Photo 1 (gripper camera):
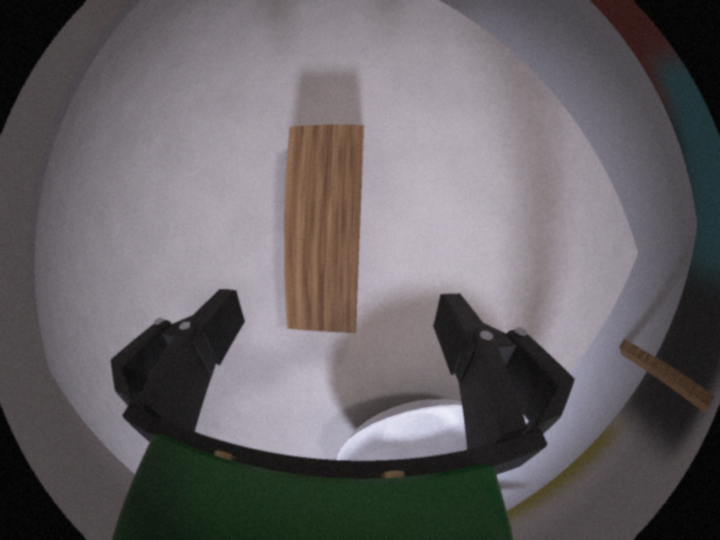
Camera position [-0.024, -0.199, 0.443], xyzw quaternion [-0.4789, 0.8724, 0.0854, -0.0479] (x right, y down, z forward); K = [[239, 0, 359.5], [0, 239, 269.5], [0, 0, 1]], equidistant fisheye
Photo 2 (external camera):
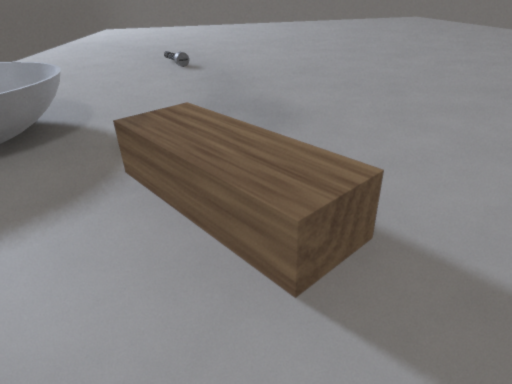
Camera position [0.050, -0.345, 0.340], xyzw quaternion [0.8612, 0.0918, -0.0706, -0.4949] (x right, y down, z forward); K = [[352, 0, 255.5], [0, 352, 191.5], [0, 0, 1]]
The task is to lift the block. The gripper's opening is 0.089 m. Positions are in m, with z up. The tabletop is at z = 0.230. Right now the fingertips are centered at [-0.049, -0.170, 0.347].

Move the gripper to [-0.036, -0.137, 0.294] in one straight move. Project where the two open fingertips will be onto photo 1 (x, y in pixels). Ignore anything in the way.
[234, 289] and [358, 292]

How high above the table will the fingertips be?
0.064 m

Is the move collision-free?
Yes

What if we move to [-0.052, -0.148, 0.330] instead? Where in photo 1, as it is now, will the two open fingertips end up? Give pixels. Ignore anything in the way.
[232, 318] and [392, 325]

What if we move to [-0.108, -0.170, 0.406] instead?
[291, 496] and [527, 469]

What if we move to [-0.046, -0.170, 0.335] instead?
[248, 293] and [426, 297]

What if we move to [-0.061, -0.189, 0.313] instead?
[302, 288] and [453, 289]
